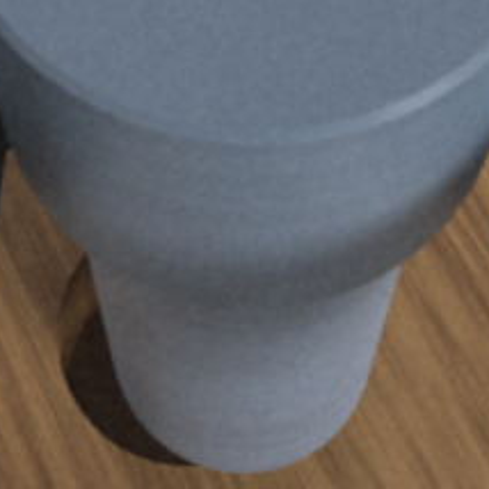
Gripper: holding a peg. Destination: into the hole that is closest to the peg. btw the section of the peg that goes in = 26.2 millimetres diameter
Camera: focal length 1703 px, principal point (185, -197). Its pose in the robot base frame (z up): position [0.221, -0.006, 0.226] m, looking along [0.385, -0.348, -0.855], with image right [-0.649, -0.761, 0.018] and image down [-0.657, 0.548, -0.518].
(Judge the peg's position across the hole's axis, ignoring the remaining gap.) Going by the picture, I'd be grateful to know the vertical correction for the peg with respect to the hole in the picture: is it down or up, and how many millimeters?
Up, 2.4 mm
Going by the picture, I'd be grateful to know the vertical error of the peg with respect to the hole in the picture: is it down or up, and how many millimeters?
Down, 2.4 mm
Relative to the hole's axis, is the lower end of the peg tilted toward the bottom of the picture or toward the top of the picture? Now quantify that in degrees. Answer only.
0°
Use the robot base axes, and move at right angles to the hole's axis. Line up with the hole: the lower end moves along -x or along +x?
+x
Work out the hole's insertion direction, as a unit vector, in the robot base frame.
[0.00, 0.00, -1.00]
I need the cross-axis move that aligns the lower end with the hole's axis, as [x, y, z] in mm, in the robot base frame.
[5.4, 2.7, 0.0]
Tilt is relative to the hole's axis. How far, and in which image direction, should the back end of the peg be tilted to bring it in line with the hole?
2° to the right
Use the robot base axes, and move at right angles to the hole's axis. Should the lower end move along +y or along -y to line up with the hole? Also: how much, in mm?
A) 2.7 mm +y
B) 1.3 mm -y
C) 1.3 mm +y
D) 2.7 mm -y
A
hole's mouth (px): (185, 330)
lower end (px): (241, 335)
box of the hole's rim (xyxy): [57, 205, 312, 465]
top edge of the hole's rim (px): (185, 205)
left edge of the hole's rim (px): (57, 329)
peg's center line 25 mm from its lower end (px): (243, 263)
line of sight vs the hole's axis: 14°
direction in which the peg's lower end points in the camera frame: [0.02, 0.52, 0.85]
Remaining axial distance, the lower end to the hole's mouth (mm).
Unclear from nearly end-on: probably 0 to 17 mm. A look from the side would settle it.
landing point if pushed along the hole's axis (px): (238, 353)
